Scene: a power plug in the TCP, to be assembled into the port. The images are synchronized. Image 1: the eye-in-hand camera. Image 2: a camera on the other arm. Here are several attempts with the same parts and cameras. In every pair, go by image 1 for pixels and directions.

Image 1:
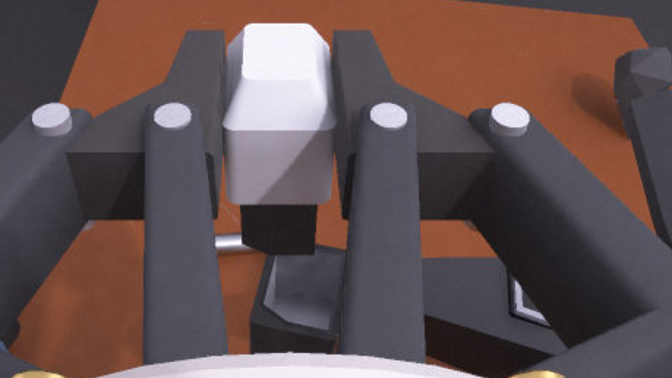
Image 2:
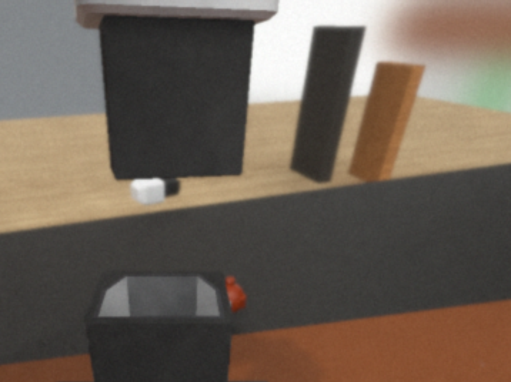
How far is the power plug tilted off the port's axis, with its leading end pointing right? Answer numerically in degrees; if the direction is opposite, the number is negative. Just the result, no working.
1
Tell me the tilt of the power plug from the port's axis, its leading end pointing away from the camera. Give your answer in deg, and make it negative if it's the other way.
-1
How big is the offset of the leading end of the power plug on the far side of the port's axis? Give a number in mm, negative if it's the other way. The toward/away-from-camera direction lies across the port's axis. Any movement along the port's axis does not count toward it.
2.5
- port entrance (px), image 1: (302, 284)

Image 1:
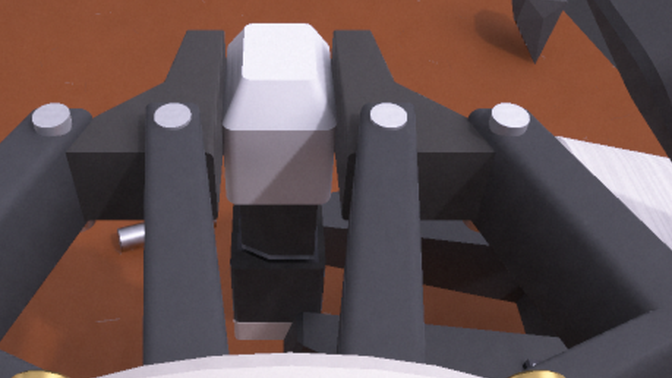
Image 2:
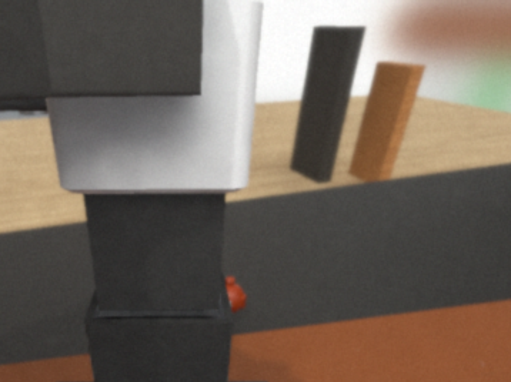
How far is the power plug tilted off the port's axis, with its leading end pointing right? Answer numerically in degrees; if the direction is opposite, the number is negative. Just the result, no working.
0
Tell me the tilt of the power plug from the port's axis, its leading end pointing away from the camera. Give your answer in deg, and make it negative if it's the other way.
0
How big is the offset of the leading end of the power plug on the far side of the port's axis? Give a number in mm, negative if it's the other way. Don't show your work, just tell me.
0.0
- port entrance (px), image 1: (277, 221)

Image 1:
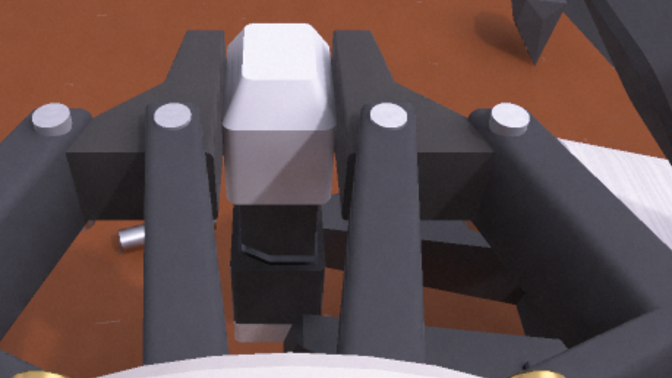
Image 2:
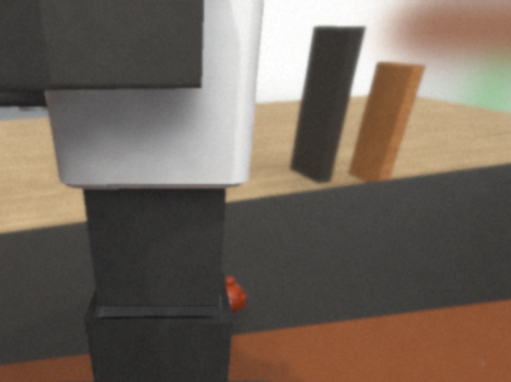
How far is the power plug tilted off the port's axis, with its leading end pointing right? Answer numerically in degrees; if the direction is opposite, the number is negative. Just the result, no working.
0
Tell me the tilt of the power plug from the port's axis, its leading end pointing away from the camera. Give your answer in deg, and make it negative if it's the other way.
0
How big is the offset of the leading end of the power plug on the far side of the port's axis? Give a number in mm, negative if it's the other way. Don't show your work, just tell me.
0.0
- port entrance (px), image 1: (277, 223)
